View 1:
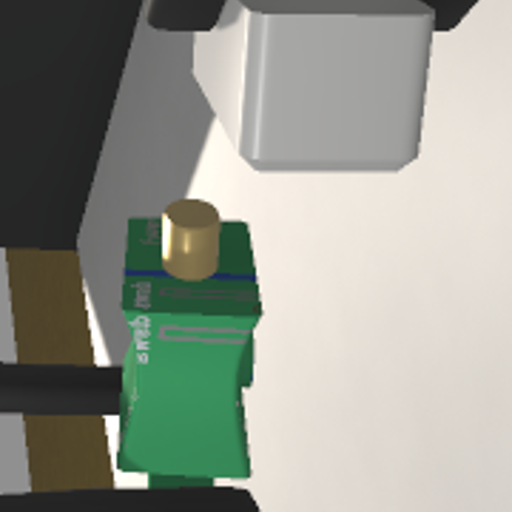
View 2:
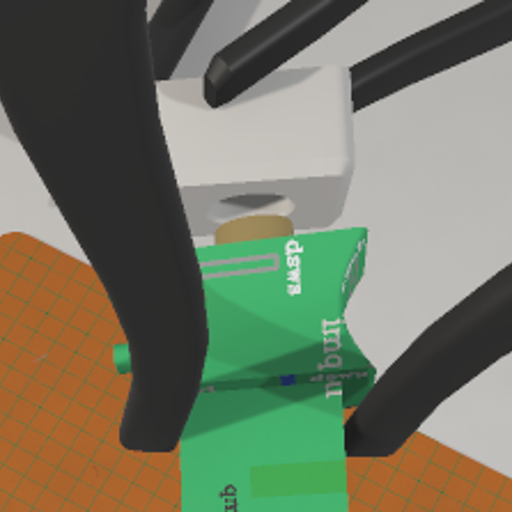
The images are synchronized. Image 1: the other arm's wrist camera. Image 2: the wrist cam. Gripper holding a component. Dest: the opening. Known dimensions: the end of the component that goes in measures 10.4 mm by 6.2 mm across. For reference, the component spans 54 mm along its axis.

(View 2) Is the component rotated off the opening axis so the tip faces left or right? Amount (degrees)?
0°

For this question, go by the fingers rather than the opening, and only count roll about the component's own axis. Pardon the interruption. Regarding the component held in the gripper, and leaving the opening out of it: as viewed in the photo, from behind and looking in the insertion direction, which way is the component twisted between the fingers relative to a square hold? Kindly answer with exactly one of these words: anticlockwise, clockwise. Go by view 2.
anticlockwise

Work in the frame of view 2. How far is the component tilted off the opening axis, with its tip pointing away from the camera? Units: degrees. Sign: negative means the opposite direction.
0

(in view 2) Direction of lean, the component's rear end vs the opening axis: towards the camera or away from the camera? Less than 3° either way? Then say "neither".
neither

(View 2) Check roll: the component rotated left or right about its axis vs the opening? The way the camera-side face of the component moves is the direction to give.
Left

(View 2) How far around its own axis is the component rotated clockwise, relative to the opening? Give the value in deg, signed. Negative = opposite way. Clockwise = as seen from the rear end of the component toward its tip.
-7

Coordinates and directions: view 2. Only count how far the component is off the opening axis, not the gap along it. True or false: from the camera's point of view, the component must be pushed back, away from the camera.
True
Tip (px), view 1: (192, 213)
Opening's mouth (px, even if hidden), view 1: (304, 135)
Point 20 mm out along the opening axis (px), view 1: (290, 306)
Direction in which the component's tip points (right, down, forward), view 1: [0.00, -0.94, -0.33]
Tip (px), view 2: (253, 226)
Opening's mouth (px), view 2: (249, 209)
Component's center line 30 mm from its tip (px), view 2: (261, 437)
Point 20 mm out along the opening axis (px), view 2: (253, 336)
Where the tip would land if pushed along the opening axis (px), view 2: (251, 165)
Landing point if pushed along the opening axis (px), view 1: (196, 133)

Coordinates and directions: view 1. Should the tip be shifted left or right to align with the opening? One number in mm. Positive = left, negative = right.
-11.4

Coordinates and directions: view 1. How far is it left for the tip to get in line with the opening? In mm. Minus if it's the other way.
-11.4
